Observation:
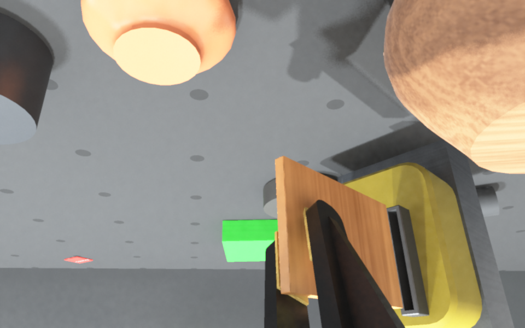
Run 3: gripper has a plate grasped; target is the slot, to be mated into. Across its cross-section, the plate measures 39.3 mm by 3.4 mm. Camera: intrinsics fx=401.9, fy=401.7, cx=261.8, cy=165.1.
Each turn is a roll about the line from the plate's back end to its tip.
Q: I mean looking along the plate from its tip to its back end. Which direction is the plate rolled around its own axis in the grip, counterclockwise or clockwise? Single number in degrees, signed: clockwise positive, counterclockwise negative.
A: -25
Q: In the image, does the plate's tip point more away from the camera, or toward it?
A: Away
